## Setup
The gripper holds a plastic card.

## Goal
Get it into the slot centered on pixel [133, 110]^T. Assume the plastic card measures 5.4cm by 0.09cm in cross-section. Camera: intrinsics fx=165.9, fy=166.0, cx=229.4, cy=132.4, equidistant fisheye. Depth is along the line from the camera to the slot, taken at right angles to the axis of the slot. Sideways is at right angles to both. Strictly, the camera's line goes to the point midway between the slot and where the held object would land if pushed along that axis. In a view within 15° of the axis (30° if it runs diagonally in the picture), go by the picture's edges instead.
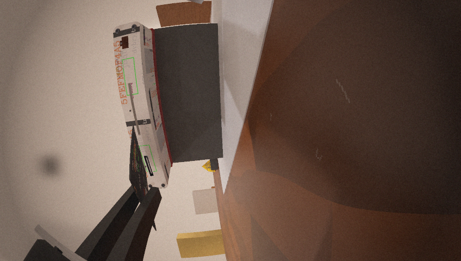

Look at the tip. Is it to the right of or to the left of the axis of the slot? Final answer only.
right
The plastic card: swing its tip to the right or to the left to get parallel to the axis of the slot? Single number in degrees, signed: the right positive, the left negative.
13
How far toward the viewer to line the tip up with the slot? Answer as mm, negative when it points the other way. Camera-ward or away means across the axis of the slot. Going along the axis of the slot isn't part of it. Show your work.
Tip at (139, 147), slot at (133, 110)
Gap along the axis ≈ 7.2 mm
Pushed straight in, it lands at (140, 144)
Its miss has a component of 21.8 px away from the viewer
Scale that way ≈ 0.81 px/mm
Offset = 21.8 / 0.81 = 26.9 mm
Answer: 26.9
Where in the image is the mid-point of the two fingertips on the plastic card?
(147, 189)
